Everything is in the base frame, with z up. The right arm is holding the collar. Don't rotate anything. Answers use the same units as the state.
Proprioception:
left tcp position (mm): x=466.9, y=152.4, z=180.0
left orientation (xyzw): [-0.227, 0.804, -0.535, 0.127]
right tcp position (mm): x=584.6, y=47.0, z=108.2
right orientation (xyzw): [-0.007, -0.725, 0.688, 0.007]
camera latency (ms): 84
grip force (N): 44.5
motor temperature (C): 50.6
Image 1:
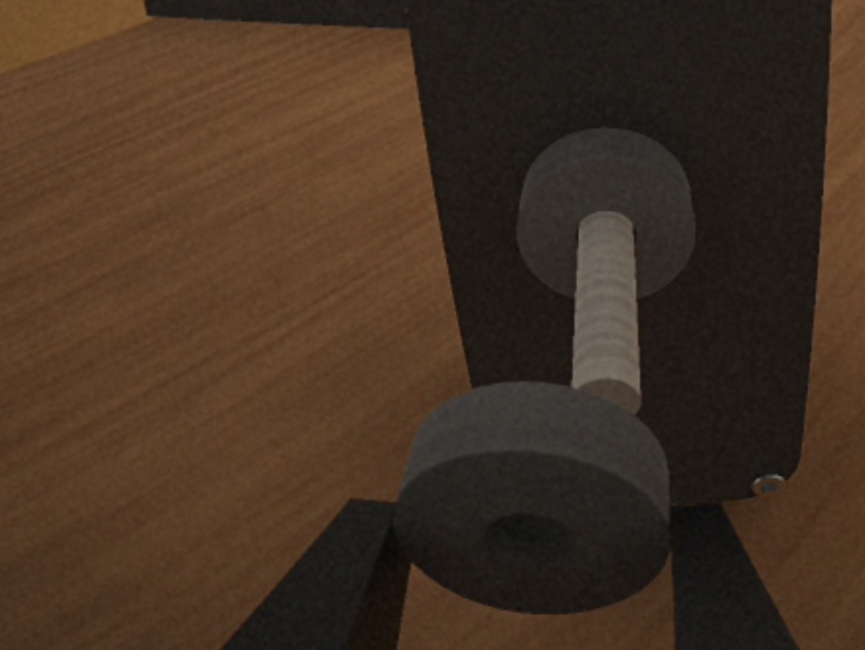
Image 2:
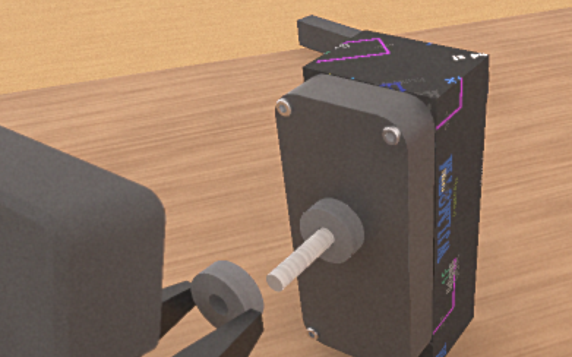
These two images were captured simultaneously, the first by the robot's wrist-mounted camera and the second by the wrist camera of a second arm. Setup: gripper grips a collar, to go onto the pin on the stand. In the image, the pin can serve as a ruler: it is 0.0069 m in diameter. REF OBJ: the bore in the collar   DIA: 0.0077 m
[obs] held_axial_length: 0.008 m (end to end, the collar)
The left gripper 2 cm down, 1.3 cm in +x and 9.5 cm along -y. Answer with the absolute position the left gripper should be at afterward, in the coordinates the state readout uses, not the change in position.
x=479.9, y=57.4, z=160.0
